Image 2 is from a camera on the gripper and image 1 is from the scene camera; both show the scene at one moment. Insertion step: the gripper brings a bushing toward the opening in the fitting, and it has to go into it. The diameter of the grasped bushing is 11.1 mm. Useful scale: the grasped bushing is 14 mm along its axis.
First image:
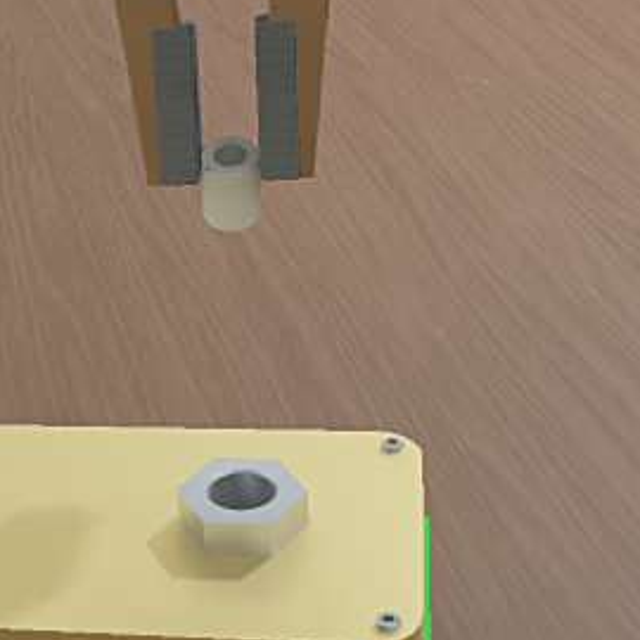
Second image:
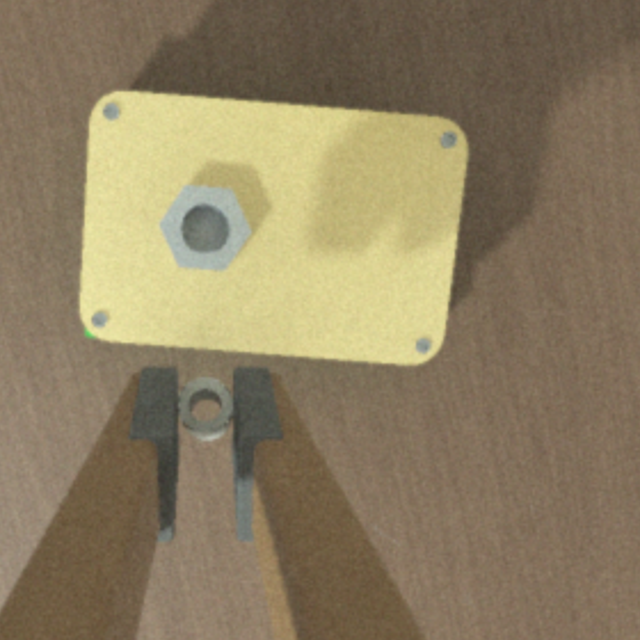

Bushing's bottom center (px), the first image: (231, 210)
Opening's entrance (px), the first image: (241, 489)
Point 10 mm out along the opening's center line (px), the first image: (239, 443)
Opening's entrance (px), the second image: (205, 228)
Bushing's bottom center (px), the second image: (207, 414)
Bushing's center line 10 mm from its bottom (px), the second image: (205, 407)
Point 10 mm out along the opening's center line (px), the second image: (205, 226)
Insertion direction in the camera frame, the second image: [0.00, -0.16, 0.99]
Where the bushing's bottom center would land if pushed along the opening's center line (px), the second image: (206, 387)
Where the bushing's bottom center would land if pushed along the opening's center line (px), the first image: (240, 373)
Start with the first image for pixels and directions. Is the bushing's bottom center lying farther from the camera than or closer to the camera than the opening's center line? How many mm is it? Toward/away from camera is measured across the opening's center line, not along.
41 mm farther
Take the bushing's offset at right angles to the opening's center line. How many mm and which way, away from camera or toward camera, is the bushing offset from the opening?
41 mm away from the camera.
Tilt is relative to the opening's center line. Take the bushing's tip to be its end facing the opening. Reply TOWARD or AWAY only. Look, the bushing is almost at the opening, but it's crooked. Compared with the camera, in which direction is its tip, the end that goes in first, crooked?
AWAY
